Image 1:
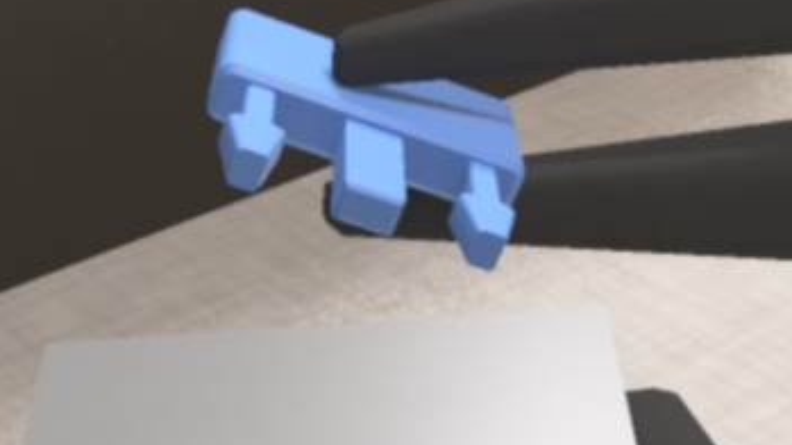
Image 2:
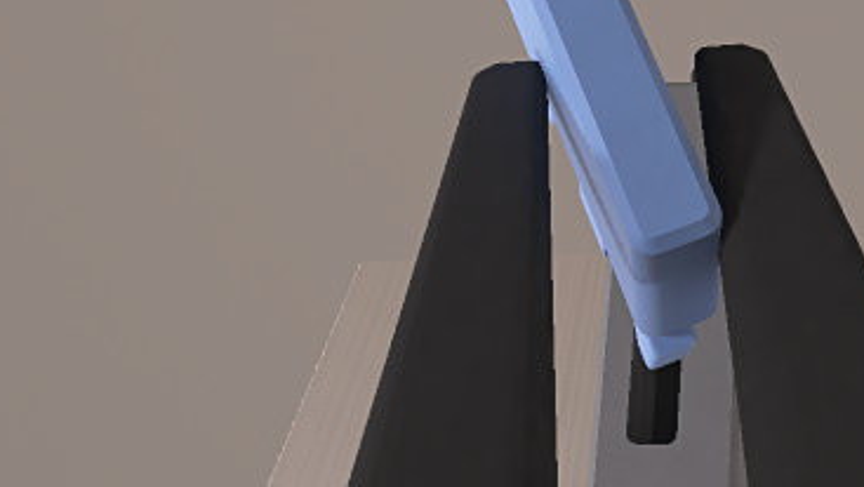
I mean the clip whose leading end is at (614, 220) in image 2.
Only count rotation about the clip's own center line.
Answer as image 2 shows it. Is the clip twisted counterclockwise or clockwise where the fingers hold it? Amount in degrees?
Counterclockwise, 17°
